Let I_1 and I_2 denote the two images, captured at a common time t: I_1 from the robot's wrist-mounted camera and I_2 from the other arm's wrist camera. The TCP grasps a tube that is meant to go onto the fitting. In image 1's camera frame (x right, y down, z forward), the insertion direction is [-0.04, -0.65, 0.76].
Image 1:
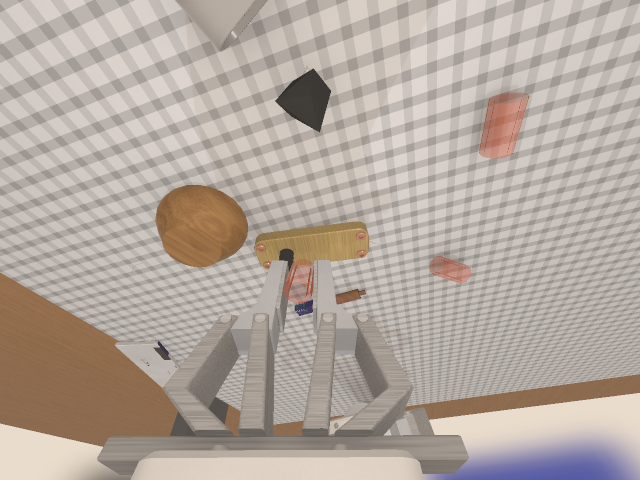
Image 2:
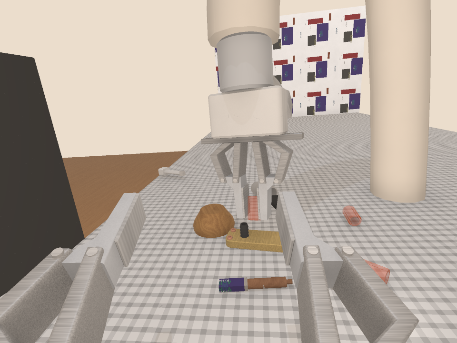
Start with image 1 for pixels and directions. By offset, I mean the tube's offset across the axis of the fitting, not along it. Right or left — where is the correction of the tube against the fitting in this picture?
Left
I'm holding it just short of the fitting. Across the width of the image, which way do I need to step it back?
To the left.
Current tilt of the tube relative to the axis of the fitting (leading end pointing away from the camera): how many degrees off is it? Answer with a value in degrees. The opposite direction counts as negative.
23
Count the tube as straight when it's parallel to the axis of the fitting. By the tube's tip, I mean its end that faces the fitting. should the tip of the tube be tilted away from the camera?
no
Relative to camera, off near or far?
Near
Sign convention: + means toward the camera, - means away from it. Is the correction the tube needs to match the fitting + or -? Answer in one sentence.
The correction is -.
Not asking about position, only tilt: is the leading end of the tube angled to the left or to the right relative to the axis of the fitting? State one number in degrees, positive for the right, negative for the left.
6
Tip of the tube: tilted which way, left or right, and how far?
6° to the right
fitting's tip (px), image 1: (285, 269)
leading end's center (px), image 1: (303, 270)
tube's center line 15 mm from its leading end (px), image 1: (300, 281)
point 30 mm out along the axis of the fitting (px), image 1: (282, 309)
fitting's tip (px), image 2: (243, 223)
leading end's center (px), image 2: (254, 219)
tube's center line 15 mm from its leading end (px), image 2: (254, 206)
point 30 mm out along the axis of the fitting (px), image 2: (242, 199)
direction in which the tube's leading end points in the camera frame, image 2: [-0.01, 0.99, -0.11]
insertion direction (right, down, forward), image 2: [0.08, 0.95, 0.29]
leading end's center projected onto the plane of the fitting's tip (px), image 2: (254, 223)
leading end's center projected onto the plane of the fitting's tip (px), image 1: (303, 264)
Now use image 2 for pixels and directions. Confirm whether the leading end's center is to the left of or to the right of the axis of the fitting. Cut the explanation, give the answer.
right
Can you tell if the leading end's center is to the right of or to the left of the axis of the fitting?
right
